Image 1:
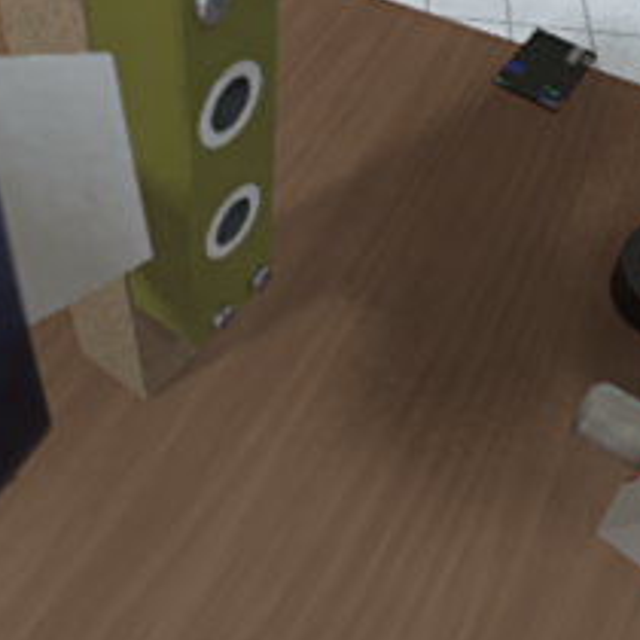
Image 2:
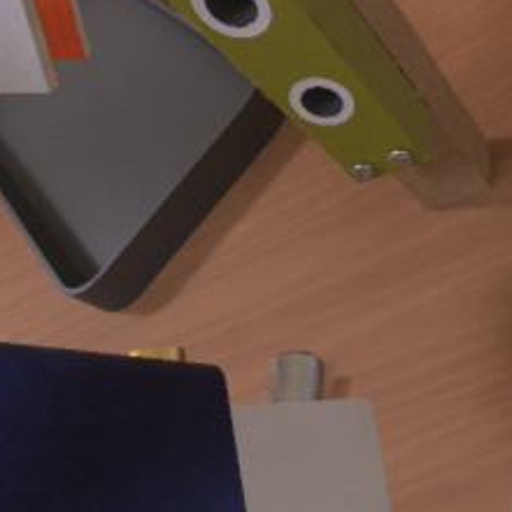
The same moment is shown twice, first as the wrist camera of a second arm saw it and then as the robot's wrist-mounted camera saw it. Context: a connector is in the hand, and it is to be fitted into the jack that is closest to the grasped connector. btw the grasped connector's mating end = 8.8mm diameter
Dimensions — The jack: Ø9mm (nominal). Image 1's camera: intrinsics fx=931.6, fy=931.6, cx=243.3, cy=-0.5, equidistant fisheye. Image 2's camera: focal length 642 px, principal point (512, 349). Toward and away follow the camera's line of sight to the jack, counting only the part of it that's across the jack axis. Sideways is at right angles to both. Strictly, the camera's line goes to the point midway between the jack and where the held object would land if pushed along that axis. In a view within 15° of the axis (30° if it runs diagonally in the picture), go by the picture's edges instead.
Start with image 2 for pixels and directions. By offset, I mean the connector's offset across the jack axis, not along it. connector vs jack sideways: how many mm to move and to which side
1.7 mm, right
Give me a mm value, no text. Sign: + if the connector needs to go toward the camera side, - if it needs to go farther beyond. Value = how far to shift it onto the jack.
-2.3
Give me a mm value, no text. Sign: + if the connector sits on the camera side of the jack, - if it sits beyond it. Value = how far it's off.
2.3
